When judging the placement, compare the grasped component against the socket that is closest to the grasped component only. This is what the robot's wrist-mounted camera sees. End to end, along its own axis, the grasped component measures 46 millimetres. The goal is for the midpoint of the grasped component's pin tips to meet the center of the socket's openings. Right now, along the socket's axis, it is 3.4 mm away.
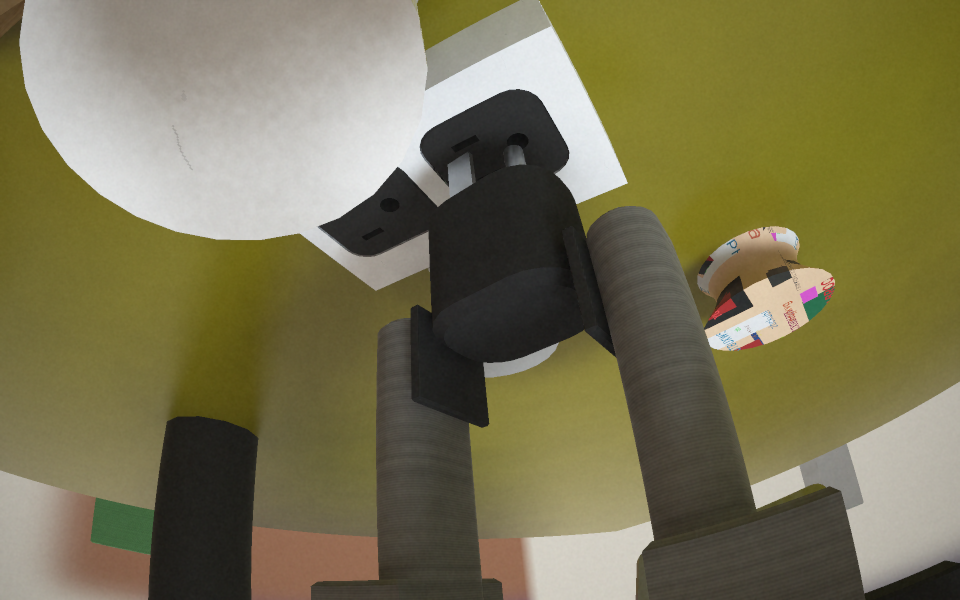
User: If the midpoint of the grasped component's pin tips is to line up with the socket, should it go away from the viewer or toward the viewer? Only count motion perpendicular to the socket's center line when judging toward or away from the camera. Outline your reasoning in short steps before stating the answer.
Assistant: Tip at (492, 163), socket at (496, 151)
Gap along the axis ≈ 3.4 mm
Pushed straight in, it lands at (491, 154)
Its miss has a component of 1.9 px away from the viewer
Scale that way ≈ 3.1 px/mm
Offset = 1.9 / 3.1 = 0.6 mm
So: toward
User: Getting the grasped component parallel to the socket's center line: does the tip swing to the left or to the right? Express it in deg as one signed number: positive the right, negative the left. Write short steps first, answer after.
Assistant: Tip at (492, 163)
30 mm back along its center line: (508, 259)
If it were straight, that would be at (507, 259)
The difference has a component of 1.0 px to the right
At about 4.95 px/mm, that's 1.0 / 4.95 = 0.2 mm
Its rear end leans asin(0.2 / 30) = 0° that way
So: 0
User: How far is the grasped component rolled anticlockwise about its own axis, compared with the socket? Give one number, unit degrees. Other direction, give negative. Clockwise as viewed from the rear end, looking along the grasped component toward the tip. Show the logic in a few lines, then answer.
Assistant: Across its tip, its midline runs from (465, 179) to (520, 146)
Matched to the socket, that would run from (463, 177) to (522, 149)
So it's rolled about 7° anticlockwise
So: +7
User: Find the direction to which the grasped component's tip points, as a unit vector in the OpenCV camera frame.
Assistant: [-0.09, -0.82, 0.56]
